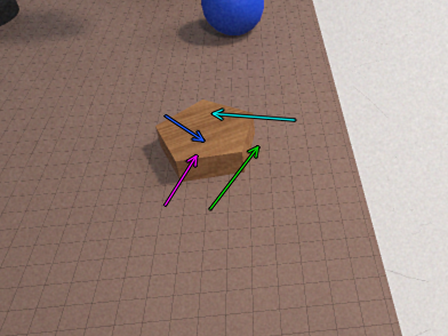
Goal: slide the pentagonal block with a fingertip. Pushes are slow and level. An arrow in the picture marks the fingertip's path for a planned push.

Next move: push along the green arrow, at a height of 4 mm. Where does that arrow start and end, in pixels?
From (210, 209) to (257, 147)

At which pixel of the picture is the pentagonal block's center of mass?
(208, 139)

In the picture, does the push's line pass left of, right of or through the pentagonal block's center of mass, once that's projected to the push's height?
Right of it

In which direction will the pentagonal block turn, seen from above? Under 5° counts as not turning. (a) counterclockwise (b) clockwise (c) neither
a
